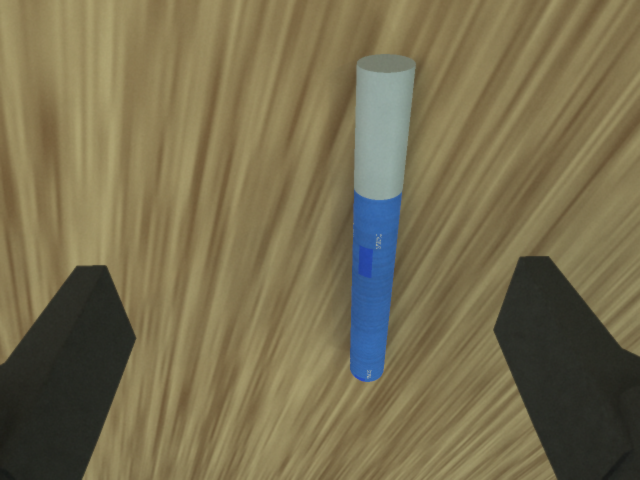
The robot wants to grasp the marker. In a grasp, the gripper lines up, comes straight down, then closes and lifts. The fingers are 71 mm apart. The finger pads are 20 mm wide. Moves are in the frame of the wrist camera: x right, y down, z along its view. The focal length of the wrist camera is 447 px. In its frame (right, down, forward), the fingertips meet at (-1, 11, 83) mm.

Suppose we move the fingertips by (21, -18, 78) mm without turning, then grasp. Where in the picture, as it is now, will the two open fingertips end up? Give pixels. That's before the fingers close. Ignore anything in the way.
(277, 223) and (474, 219)

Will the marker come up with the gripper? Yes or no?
Yes
